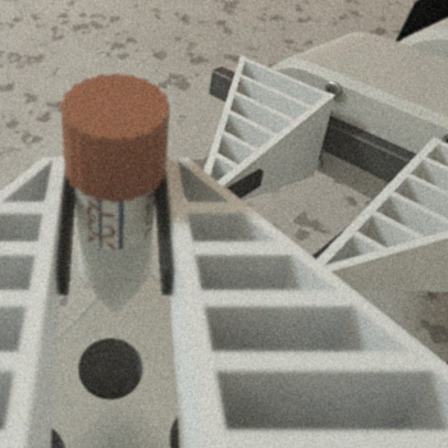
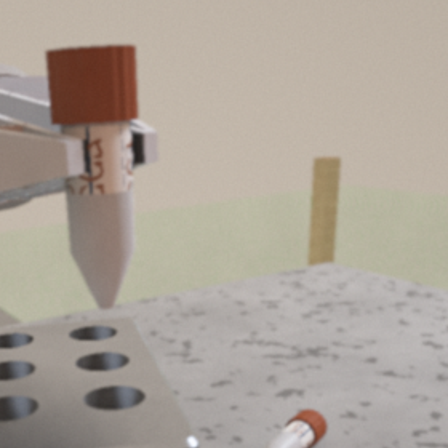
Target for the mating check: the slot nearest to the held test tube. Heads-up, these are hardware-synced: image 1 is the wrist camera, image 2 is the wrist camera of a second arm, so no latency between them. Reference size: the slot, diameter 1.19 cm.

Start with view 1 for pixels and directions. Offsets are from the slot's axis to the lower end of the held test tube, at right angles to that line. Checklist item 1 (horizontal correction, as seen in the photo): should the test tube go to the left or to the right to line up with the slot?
Left
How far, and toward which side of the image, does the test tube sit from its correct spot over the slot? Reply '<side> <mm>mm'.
right 1mm
